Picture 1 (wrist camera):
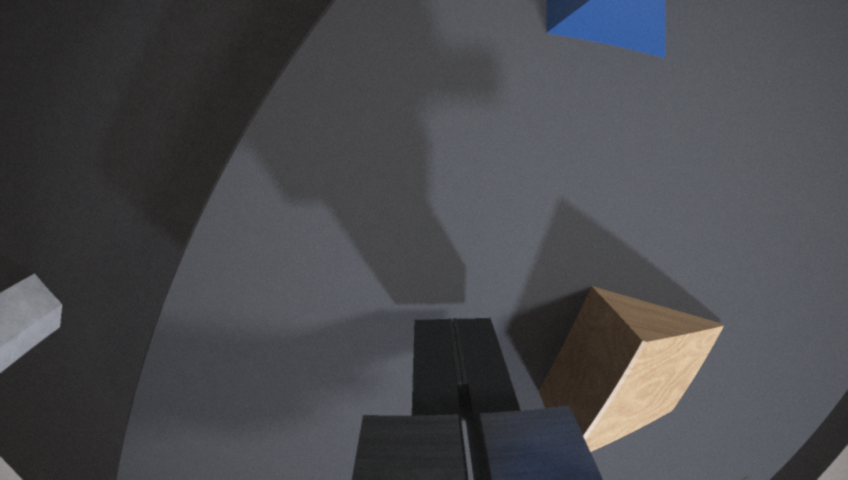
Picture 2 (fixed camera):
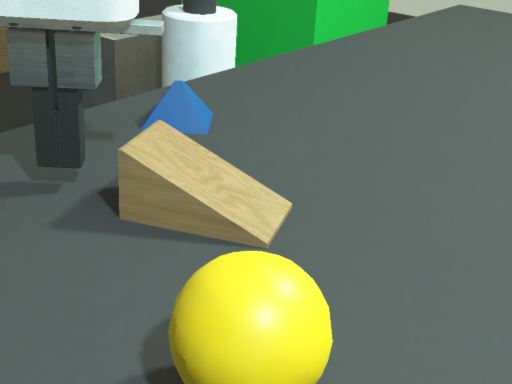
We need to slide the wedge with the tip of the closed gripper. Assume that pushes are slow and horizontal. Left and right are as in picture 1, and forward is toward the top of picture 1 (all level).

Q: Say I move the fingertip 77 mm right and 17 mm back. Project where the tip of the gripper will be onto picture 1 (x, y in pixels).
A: (632, 358)

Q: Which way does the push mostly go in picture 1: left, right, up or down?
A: right

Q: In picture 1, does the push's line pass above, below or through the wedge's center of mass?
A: Above it

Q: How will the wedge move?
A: It slides, and turns clockwise by about 5° (seen from above).
